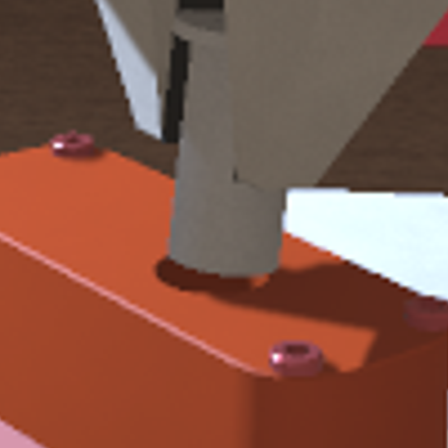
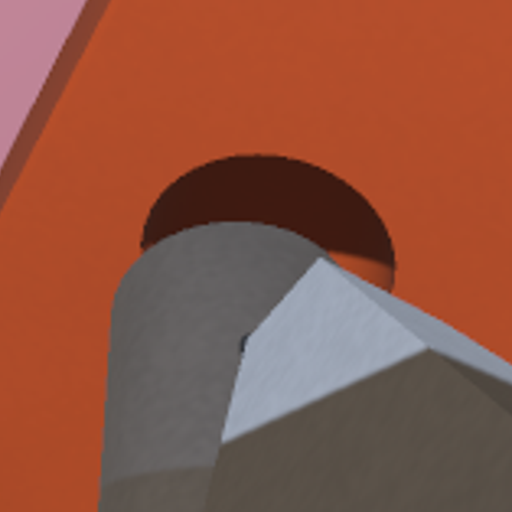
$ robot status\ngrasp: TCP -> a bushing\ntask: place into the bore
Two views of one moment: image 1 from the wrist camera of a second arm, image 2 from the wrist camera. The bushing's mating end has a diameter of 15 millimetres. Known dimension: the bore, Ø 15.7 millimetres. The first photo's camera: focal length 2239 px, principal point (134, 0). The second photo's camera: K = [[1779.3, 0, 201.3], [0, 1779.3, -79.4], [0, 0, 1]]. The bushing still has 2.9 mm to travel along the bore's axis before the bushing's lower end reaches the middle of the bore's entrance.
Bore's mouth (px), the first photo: (211, 271)
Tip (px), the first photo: (223, 258)
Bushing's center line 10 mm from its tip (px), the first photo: (231, 186)
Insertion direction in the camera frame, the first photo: [-0.01, 0.96, 0.28]
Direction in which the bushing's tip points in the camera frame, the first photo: [-0.11, 0.98, 0.17]
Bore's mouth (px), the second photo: (267, 261)
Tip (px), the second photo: (234, 319)
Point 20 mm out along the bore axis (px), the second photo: (224, 501)
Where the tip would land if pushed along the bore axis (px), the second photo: (240, 290)
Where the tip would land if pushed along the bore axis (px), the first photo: (222, 278)
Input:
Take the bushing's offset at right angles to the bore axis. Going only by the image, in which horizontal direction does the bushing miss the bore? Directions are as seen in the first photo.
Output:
Rightward
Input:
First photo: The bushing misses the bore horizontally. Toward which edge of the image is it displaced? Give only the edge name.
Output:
right
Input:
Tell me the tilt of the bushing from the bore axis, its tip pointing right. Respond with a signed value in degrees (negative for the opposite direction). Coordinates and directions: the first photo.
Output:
-5
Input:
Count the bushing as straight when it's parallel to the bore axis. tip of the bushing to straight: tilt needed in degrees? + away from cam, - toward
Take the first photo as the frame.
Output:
+6°
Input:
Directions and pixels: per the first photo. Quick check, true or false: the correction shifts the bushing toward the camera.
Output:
False
